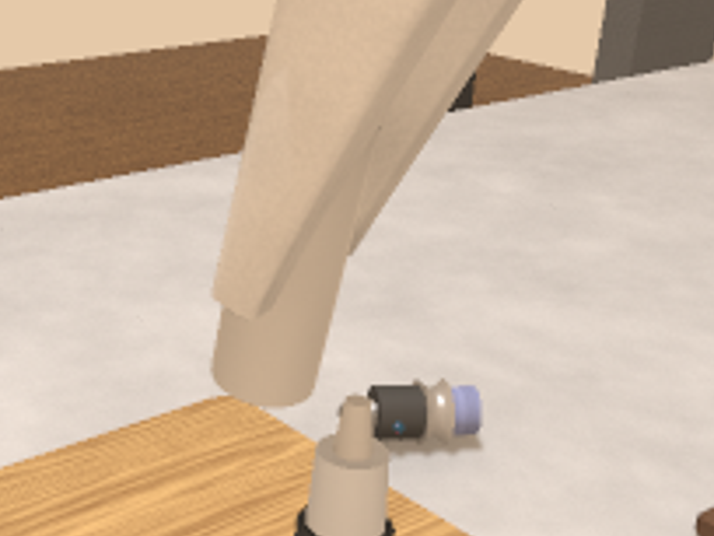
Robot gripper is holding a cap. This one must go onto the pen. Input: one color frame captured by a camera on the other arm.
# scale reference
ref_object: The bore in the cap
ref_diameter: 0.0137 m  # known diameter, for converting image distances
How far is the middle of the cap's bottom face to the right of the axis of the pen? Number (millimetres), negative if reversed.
-15

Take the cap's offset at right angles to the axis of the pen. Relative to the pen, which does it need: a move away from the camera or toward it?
away

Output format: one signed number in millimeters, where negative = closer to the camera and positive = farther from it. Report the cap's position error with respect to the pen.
-9

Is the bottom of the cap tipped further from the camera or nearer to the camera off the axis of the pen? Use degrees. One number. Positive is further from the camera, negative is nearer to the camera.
8.0

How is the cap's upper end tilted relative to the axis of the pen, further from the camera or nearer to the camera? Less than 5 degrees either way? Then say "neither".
nearer

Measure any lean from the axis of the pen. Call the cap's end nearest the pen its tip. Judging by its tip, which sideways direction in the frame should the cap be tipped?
Right
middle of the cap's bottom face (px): (262, 376)
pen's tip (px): (357, 400)
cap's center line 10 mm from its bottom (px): (274, 322)
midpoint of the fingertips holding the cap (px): (284, 278)
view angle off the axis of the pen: 62.7 degrees
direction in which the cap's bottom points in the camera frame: [-0.11, 0.82, 0.56]
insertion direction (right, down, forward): [-0.01, 0.90, 0.43]
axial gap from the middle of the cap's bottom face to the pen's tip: 7 mm
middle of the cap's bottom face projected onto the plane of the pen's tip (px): (260, 417)
